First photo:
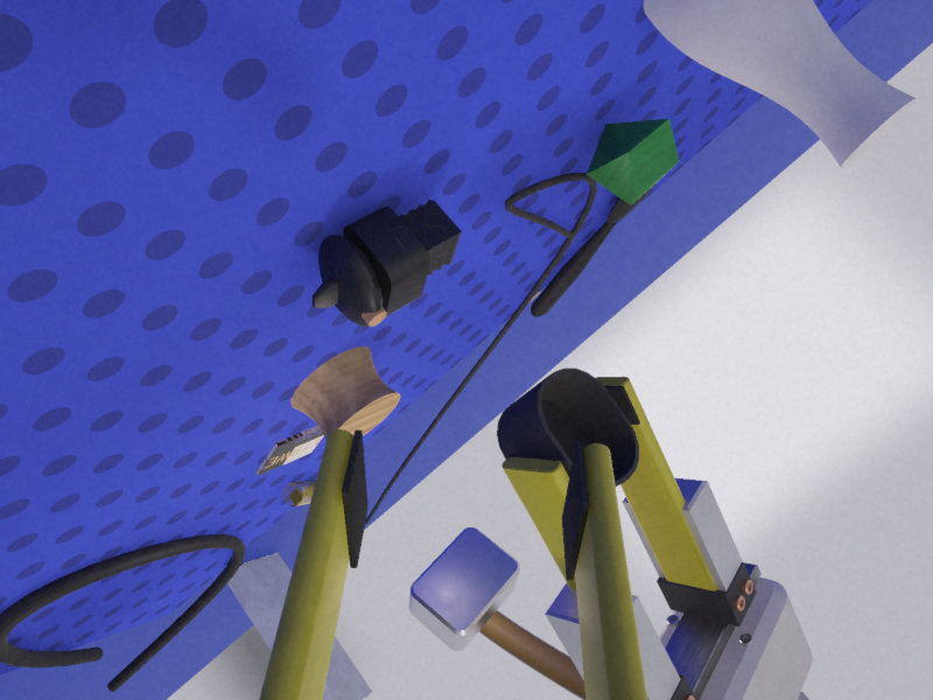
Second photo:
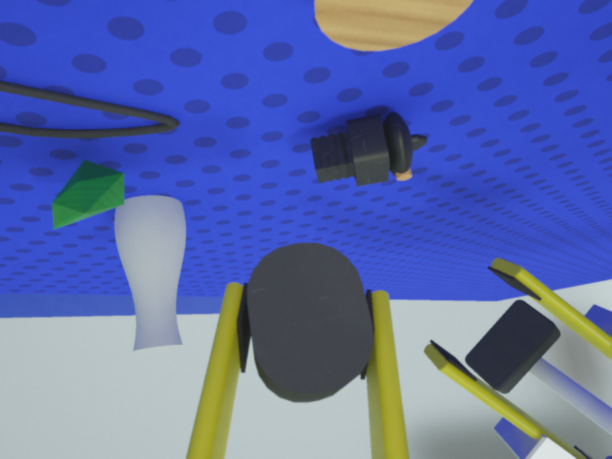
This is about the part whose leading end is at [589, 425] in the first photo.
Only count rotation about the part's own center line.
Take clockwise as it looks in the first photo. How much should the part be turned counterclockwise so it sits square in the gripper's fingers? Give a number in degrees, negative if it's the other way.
12.7
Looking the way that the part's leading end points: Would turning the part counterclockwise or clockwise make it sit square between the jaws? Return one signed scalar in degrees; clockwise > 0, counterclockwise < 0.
12.7
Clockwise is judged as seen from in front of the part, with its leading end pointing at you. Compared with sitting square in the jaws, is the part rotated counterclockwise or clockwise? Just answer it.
Clockwise
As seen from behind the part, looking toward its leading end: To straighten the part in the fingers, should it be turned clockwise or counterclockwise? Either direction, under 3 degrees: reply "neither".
Clockwise
